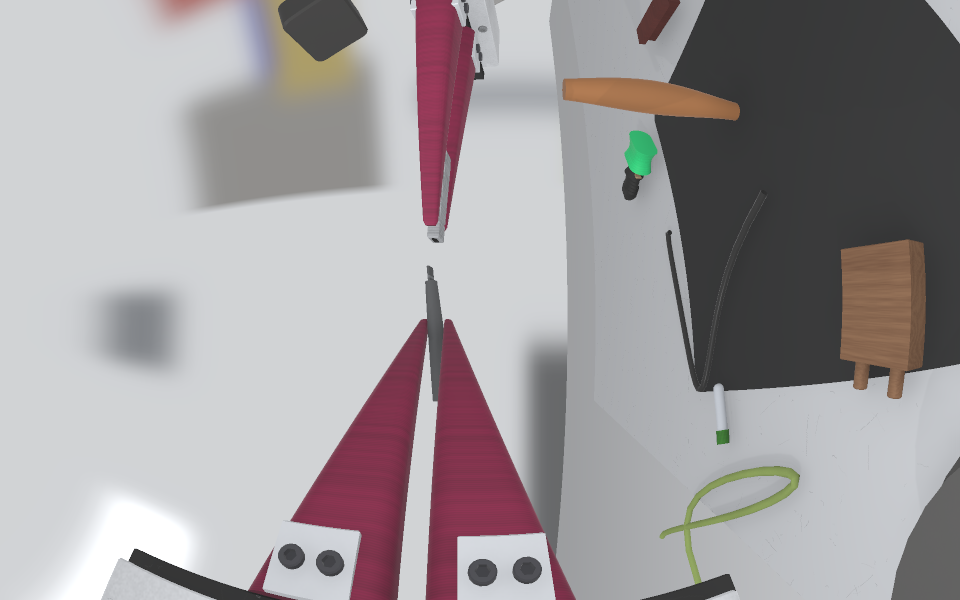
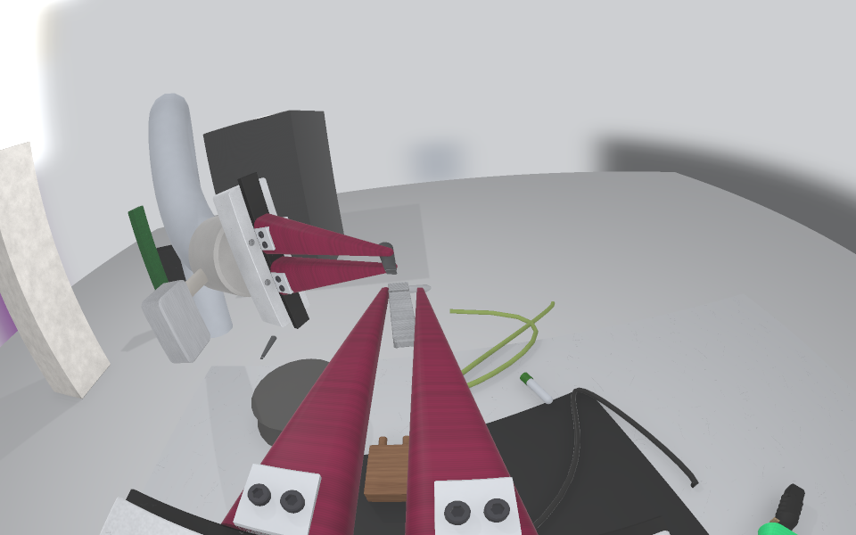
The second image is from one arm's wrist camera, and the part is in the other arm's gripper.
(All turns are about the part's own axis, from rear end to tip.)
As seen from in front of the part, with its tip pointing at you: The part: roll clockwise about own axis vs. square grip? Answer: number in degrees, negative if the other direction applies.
17.1
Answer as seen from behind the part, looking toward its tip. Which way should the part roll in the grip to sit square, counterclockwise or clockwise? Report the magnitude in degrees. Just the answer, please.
17.1° clockwise
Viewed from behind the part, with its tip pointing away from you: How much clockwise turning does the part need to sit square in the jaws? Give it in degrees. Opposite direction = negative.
17.1
